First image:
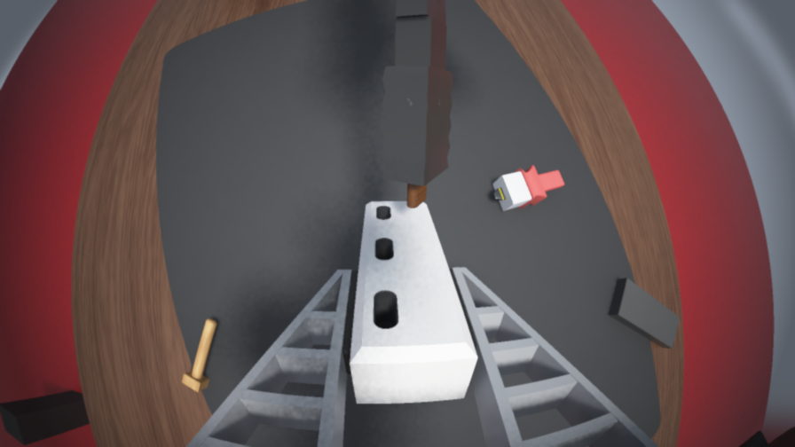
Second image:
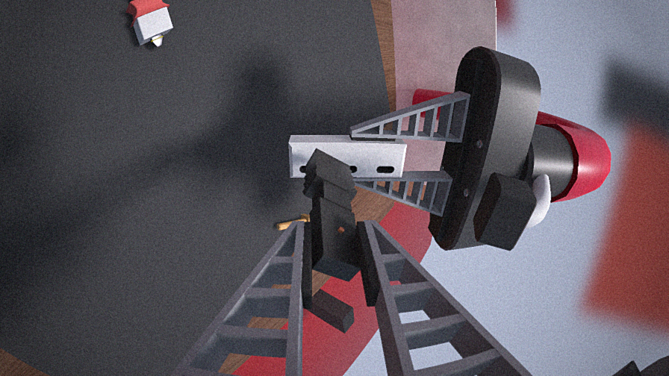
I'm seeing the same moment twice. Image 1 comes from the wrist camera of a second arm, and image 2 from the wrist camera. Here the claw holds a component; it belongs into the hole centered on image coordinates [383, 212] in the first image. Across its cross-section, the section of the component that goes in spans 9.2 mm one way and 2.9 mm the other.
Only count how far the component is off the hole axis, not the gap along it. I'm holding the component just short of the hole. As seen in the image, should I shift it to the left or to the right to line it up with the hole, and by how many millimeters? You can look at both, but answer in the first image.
To the left, 9.8 mm

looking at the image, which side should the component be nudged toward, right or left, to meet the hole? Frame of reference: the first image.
left

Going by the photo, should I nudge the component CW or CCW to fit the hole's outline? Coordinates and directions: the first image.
Nudge it 29° CCW.

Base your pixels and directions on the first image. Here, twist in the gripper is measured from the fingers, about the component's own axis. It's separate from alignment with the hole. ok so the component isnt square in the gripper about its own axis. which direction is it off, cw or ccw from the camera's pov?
cw

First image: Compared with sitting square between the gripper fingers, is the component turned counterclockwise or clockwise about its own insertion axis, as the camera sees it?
Clockwise

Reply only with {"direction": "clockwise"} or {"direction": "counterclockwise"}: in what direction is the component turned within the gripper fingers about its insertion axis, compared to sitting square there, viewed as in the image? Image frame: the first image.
{"direction": "clockwise"}

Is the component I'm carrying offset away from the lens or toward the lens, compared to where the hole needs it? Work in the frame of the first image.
It's offset toward the lens.
